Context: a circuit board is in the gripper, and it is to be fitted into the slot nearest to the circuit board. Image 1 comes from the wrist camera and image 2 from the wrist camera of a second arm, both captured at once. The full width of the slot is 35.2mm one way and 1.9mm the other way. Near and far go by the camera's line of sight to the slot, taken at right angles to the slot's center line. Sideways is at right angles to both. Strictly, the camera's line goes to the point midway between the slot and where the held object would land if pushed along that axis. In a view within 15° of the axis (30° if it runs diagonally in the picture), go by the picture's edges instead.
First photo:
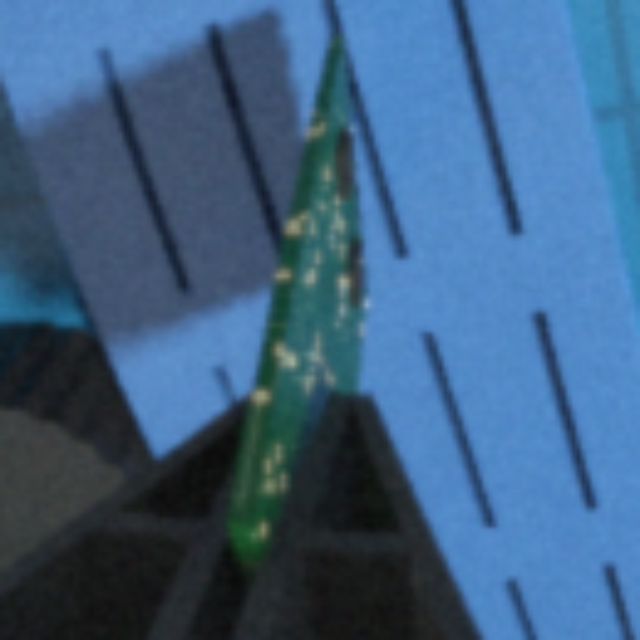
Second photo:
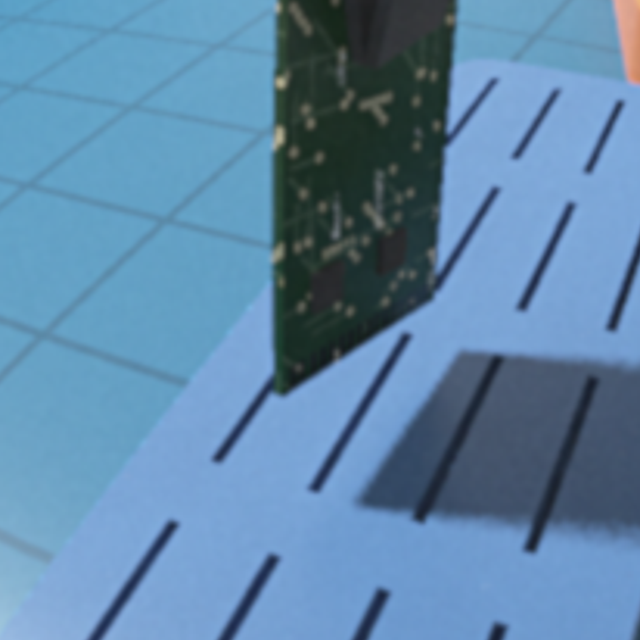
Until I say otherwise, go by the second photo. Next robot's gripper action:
Swing the circuit board's back end 5 degrees to the left and 11 degrees nearer to the camera, pivoting on its leading end. Roll it 13 degrees anticlockwise, as seen from its back end. Then slide it straight in.
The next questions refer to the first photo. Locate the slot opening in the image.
x=364, y=133
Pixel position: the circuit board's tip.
x=349, y=170
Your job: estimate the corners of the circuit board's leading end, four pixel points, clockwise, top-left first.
x=330, y=32, x=345, y=32, x=368, y=288, x=355, y=288
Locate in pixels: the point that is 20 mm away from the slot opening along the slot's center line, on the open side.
x=339, y=200
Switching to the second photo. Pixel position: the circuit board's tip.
x=360, y=343
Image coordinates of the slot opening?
x=364, y=406
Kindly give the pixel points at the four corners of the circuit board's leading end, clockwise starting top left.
x=273, y=395, x=425, y=297, x=434, y=301, x=283, y=399
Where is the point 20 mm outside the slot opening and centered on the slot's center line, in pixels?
x=357, y=295
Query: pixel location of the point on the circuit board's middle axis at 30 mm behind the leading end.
x=370, y=131
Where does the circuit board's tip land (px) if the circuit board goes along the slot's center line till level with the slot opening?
x=364, y=406
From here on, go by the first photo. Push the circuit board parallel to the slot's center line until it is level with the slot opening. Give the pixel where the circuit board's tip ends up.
x=364, y=133
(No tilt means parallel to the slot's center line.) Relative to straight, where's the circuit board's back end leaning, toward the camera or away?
It's leaning away from the camera.
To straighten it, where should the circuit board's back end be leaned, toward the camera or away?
It should be leaned toward the camera.
